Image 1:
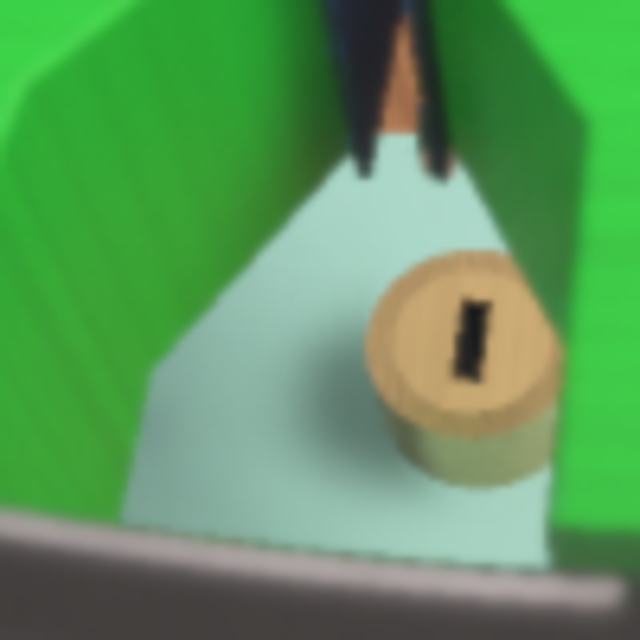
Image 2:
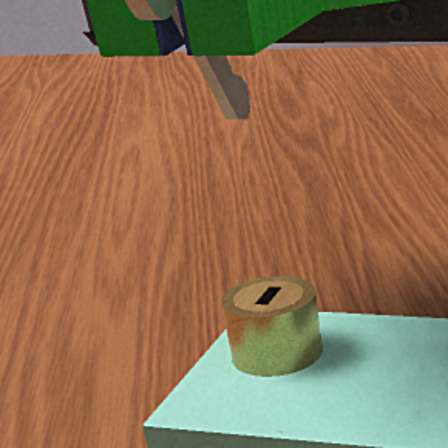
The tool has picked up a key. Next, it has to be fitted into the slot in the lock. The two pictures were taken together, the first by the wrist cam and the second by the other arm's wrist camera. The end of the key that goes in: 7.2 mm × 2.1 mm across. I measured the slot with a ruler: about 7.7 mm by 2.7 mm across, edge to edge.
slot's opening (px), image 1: [471, 340]
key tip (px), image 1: [440, 169]
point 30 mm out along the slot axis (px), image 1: [438, 156]
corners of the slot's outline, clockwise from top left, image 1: [460, 298], [492, 300], [482, 383], [449, 381]
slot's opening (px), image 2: [268, 295]
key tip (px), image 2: [243, 115]
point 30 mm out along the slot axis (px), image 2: [243, 136]
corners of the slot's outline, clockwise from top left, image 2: [269, 286], [282, 287], [267, 305], [254, 304]
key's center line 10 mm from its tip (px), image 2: [221, 71]
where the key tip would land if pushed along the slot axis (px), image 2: [270, 289]
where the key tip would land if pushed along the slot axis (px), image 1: [475, 370]
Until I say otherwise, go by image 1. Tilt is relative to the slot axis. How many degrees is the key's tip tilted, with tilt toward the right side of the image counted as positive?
-9°
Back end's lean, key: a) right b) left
a
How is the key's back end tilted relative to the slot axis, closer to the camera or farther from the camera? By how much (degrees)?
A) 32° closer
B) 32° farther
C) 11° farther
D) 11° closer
B
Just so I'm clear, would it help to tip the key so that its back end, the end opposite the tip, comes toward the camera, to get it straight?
Yes
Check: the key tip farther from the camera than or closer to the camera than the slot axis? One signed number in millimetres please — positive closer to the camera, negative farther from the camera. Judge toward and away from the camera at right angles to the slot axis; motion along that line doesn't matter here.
2.8
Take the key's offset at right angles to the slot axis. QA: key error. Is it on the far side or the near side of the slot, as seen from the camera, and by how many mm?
Near side, 2.8 mm
